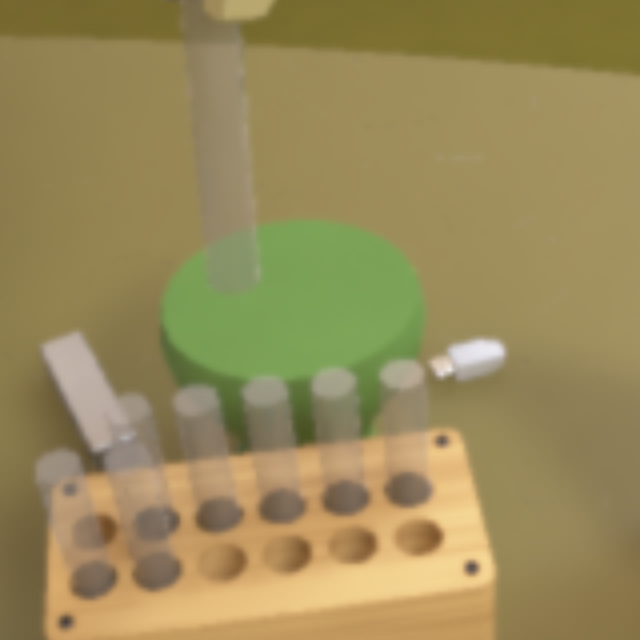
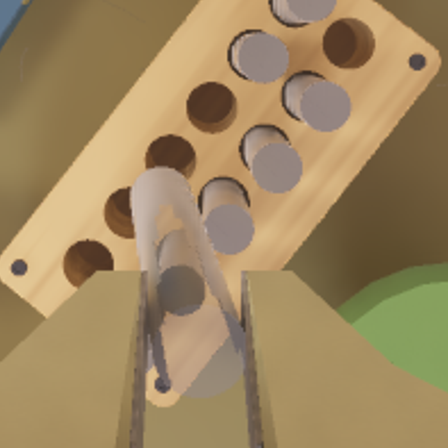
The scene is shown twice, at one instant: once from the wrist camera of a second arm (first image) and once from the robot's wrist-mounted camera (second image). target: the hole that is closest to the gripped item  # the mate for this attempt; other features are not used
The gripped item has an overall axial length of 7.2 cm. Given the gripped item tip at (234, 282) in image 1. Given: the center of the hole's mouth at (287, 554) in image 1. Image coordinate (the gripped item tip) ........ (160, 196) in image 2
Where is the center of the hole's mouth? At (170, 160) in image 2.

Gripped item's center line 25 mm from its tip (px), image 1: (223, 172)
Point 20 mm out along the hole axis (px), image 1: (278, 499)
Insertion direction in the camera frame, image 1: [-0.06, 0.72, 0.69]
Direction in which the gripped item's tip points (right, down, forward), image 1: [-0.05, 0.81, 0.59]
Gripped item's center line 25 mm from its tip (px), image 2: (170, 235)
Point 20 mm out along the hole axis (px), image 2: (169, 169)
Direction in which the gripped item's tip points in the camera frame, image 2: [-0.02, -0.08, 1.00]
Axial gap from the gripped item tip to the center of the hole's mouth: 86.7 mm
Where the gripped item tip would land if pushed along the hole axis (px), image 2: (169, 147)
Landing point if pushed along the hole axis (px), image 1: (278, 561)

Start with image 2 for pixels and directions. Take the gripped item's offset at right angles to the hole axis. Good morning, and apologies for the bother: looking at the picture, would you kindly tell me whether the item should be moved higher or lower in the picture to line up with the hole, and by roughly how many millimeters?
Lower, by 3.1 mm

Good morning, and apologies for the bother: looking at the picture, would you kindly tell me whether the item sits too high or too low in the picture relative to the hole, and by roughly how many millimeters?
Too high, by 3.1 mm

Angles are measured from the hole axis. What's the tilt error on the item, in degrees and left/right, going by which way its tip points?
5° left

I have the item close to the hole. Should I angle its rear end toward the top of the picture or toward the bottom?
Top

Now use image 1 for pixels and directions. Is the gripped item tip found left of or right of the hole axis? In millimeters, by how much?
2.5 mm left

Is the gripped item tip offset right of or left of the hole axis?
Left
